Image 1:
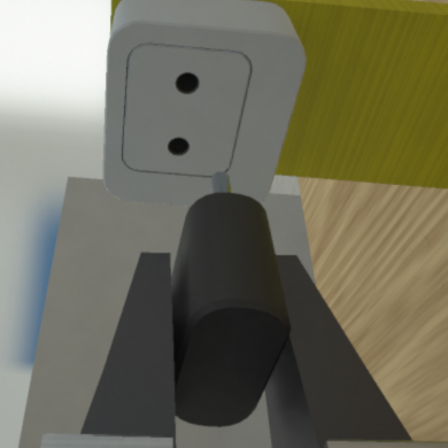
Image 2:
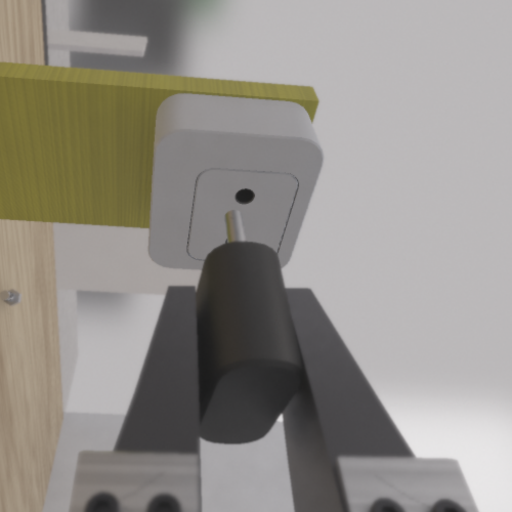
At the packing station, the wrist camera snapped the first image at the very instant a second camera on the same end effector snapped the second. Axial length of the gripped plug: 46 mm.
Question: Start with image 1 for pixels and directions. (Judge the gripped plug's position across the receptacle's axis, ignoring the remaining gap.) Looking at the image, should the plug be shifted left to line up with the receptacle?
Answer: Yes

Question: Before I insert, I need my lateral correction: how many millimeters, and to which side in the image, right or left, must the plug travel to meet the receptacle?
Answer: 5 mm, left

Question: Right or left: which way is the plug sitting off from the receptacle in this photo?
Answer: right

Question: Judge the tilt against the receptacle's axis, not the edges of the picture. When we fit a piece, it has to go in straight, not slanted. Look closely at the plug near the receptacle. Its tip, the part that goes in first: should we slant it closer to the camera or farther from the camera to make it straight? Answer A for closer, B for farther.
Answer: A

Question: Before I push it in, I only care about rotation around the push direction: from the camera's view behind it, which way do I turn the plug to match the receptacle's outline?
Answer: Counterclockwise

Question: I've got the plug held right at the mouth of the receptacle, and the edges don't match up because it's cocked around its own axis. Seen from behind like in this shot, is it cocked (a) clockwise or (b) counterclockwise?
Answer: a

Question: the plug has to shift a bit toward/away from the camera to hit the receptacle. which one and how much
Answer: toward, 13 mm

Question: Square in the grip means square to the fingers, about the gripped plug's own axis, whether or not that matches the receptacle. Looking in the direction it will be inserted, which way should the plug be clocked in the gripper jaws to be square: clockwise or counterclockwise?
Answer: Counterclockwise
